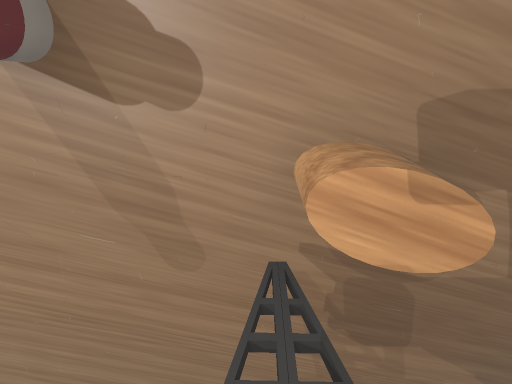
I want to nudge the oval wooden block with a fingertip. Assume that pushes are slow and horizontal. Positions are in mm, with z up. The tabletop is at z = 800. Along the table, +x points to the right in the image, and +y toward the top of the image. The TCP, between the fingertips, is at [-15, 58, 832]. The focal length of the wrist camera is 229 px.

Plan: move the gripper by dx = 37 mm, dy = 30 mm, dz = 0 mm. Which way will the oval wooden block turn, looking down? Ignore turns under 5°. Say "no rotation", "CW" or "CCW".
CW

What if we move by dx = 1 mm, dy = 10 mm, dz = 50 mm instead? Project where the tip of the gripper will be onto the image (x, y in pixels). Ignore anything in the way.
[290, 349]
